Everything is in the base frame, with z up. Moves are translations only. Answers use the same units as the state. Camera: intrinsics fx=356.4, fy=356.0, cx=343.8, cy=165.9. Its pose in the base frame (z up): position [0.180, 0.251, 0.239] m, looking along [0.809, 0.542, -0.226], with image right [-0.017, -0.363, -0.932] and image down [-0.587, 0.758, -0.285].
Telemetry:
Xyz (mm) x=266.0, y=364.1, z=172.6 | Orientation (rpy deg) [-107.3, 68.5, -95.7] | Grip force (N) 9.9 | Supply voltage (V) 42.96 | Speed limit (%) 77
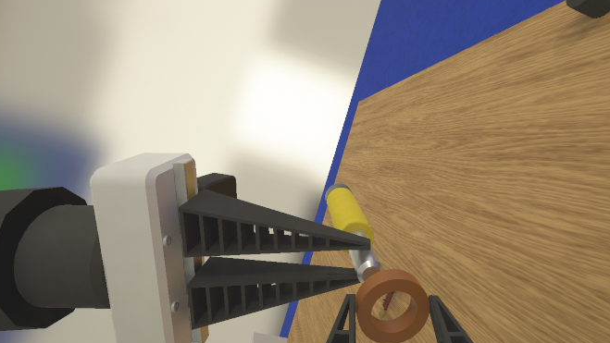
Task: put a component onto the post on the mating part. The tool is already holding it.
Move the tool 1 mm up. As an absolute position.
x=266.0, y=364.1, z=173.6
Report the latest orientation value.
[-107.3, 68.5, -95.7]
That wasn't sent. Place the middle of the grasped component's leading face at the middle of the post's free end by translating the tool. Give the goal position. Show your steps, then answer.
Now at x=266.0, y=364.1, z=172.6
Move by x=17.5, y=7.9, z=2.9
x: 266.0 + 17.5 = 283.5
y: 364.1 + 7.9 = 372.0
z: 172.6 + 2.9 = 175.5
Answer: x=283.5, y=372.0, z=175.5
